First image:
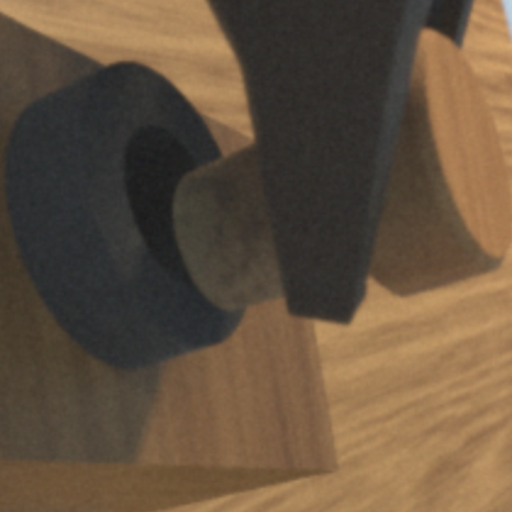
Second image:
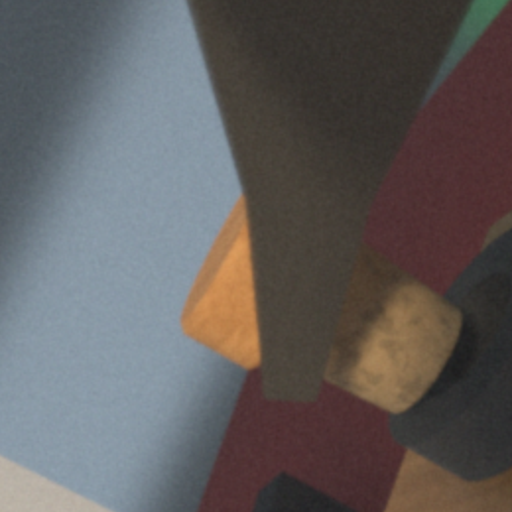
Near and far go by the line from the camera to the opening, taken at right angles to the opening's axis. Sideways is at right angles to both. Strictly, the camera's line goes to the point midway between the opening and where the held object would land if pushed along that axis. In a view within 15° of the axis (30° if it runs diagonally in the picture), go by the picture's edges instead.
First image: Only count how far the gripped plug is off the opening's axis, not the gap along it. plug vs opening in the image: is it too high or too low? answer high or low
low

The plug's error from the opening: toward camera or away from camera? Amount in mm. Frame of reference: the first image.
Away from camera, 2 mm.
